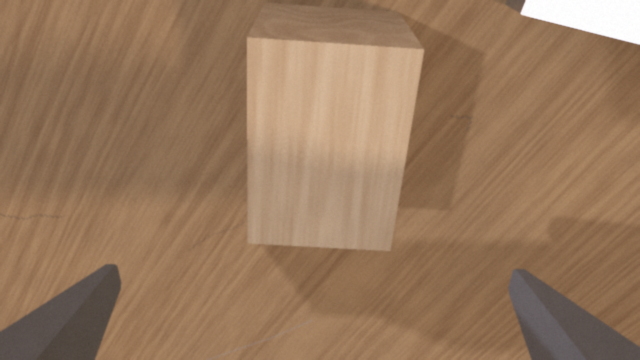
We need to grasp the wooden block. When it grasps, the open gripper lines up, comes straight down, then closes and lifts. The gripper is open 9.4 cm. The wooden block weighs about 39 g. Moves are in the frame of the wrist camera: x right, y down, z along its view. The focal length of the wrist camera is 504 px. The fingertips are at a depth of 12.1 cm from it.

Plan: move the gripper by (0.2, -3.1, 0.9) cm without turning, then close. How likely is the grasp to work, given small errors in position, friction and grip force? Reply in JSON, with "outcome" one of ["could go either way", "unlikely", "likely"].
{"outcome": "likely"}
